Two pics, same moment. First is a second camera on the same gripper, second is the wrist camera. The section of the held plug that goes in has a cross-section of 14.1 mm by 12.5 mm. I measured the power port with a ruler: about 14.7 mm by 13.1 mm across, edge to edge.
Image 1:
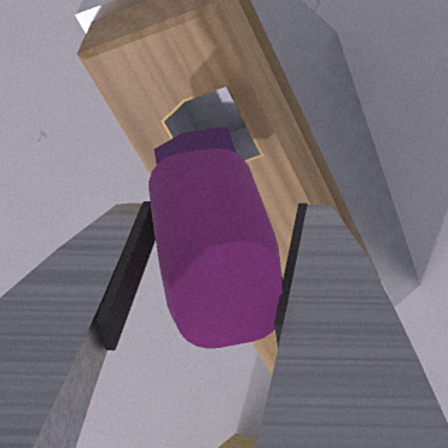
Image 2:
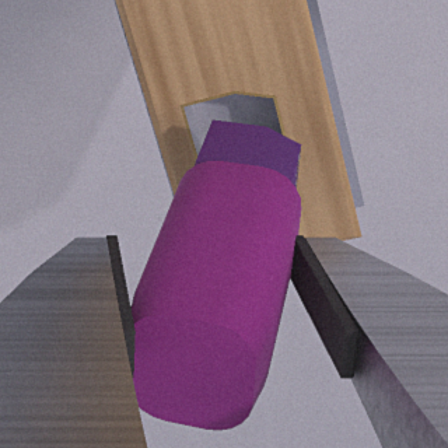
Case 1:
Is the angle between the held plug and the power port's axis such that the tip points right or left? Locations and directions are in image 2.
Right
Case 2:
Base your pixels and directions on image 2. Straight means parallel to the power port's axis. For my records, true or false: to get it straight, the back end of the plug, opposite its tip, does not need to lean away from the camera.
True
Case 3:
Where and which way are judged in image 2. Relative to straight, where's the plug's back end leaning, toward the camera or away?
It's leaning away from the camera.
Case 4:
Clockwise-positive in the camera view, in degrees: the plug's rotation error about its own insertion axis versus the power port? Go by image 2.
18°
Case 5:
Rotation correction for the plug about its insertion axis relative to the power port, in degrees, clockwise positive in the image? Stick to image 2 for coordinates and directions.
-18
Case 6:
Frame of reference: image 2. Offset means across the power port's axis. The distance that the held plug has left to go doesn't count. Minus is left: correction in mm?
-1.7 mm
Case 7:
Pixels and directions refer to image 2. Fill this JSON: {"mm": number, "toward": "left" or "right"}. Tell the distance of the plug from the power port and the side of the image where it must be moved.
{"mm": 1.7, "toward": "left"}
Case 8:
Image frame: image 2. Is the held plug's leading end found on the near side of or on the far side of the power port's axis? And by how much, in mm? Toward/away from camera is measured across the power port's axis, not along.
0.3 mm to the near side
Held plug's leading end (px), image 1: (195, 169)
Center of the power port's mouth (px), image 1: (210, 133)
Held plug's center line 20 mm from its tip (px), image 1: (208, 218)
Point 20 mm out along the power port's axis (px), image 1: (200, 192)
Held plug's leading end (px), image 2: (253, 167)
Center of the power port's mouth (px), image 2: (238, 139)
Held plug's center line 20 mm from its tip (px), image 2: (228, 246)
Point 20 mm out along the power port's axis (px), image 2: (245, 196)
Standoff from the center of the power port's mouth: 11.6 mm
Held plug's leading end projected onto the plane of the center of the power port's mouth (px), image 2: (249, 136)
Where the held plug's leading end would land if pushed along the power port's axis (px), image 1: (201, 136)
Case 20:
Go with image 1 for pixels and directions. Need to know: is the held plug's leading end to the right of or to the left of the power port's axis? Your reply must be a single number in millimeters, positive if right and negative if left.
-1.4
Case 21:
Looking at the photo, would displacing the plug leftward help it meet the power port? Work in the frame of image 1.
No
